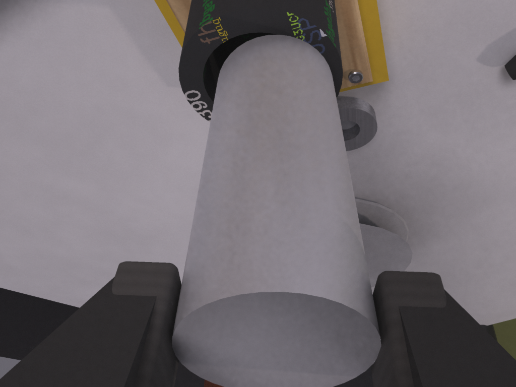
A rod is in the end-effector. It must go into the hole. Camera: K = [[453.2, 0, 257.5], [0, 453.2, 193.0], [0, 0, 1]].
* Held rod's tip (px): (275, 90)
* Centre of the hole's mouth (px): (260, 81)
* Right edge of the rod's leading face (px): (332, 91)
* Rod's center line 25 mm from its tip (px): (275, 150)
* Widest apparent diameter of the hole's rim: 115 px
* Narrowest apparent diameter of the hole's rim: 89 px
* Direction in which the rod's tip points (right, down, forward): [0.03, -0.69, 0.72]
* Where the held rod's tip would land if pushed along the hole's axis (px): (275, 76)
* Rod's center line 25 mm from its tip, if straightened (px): (274, 166)
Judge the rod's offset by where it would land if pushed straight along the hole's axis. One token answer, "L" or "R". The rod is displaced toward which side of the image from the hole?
R
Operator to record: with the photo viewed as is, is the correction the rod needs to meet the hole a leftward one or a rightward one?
Leftward
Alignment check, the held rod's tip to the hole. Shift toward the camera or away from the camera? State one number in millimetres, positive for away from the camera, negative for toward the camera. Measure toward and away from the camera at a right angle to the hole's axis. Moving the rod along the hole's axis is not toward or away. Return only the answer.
+1.8
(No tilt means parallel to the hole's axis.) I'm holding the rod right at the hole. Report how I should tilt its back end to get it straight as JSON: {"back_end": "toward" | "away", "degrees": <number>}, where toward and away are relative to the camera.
{"back_end": "away", "degrees": 11.5}
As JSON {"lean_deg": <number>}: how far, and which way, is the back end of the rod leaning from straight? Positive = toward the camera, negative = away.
{"lean_deg": 11.5}
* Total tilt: 11.5°
